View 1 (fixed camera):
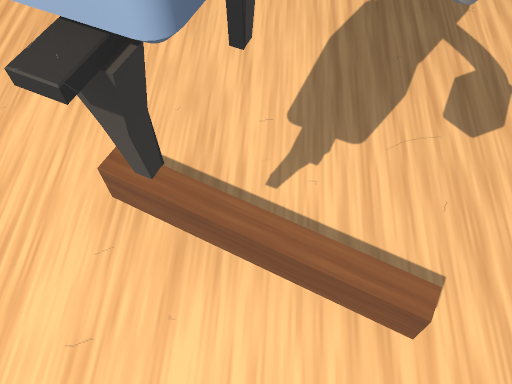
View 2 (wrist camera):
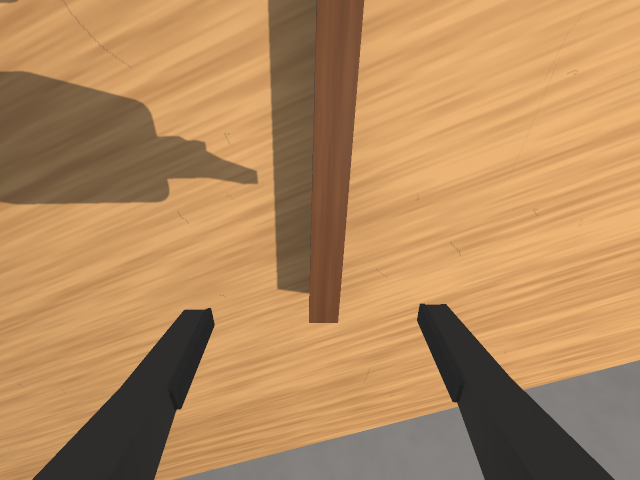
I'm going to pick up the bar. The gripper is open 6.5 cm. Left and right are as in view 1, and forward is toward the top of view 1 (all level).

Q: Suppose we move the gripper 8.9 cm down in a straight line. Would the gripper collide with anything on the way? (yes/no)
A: no
